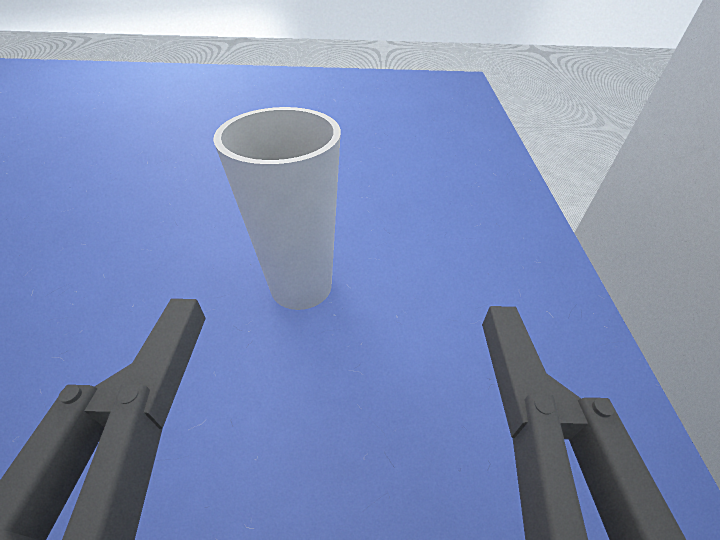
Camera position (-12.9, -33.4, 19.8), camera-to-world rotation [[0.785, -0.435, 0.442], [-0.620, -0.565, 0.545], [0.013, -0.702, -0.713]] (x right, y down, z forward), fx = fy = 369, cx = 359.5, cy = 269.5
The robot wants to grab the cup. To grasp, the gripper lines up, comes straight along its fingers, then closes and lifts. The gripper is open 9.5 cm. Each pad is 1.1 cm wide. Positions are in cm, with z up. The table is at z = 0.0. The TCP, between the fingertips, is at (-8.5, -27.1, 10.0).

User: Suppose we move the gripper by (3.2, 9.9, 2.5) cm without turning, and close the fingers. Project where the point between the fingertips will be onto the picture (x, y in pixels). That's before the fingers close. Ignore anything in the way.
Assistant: (271, 113)

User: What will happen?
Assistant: The fingers miss it, and close on air.

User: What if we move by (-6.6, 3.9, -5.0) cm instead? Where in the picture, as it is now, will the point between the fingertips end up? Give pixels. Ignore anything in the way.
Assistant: (160, 406)

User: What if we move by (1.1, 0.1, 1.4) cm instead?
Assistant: (367, 268)

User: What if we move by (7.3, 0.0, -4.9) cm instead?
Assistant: (459, 302)

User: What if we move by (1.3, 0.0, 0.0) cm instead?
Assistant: (373, 294)

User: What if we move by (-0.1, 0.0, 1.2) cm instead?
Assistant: (339, 291)

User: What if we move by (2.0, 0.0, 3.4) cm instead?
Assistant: (397, 205)

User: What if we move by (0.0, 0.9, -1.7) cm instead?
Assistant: (330, 324)

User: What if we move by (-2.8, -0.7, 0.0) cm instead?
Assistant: (279, 375)
